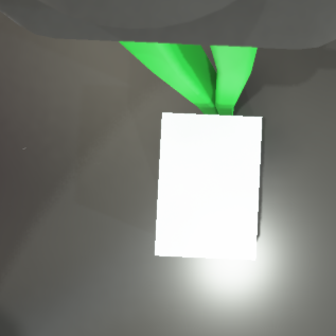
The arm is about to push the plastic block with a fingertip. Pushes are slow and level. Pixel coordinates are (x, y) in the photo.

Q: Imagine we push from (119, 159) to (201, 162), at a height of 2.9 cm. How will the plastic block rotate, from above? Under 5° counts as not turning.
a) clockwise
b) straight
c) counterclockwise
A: a
